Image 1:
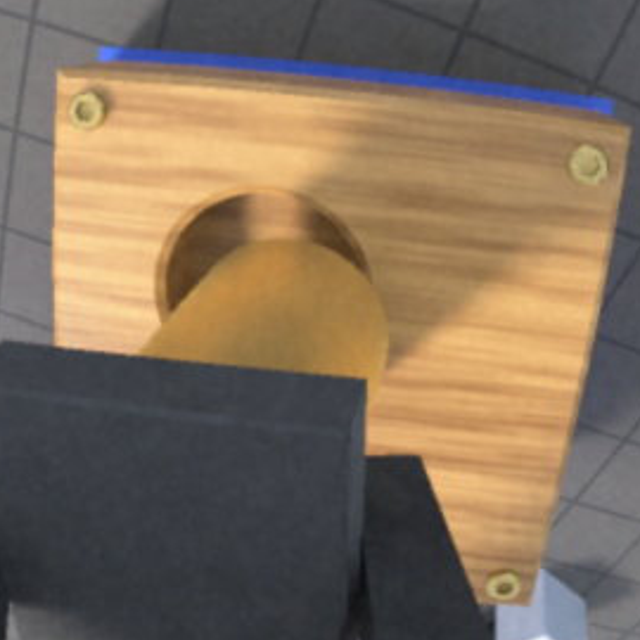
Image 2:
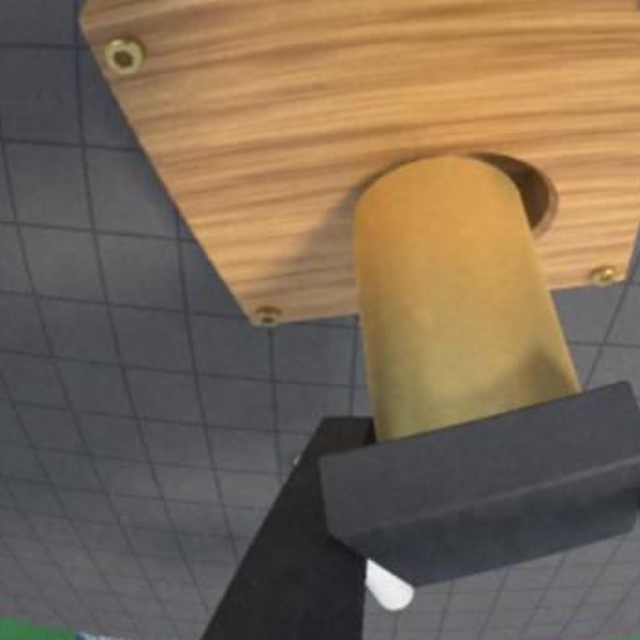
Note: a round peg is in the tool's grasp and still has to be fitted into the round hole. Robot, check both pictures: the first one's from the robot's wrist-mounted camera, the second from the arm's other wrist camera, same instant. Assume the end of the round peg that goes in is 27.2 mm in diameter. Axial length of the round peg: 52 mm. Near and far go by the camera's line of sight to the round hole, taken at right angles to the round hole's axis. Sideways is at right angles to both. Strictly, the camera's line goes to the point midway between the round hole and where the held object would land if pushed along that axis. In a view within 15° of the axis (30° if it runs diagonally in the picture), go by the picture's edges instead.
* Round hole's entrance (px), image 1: [261, 295]
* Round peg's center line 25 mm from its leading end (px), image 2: [463, 347]
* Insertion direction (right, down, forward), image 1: [0.10, -0.30, 0.95]
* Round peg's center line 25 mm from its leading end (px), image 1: [240, 419]
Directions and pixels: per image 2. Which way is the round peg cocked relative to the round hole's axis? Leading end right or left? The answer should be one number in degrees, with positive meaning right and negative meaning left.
-5
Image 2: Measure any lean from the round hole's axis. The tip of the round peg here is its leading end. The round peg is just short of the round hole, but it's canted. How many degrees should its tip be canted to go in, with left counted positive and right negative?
-5°
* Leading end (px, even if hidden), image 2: [435, 213]
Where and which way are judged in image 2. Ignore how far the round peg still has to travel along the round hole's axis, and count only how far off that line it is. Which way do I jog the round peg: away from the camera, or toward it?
away
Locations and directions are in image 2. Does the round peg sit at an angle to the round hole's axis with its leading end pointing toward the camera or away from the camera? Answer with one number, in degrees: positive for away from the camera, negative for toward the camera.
5
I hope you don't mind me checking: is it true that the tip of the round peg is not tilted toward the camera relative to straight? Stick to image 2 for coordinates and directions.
Yes
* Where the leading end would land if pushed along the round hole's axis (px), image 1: [293, 324]
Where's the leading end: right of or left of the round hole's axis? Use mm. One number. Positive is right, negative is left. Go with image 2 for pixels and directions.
-5
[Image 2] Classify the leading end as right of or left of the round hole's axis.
Left
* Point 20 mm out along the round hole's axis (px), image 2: [479, 323]
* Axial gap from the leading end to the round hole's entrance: 2 mm
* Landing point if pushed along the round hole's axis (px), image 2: [435, 205]
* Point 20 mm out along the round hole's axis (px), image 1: [230, 348]
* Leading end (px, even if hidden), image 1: [292, 328]
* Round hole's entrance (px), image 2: [466, 215]
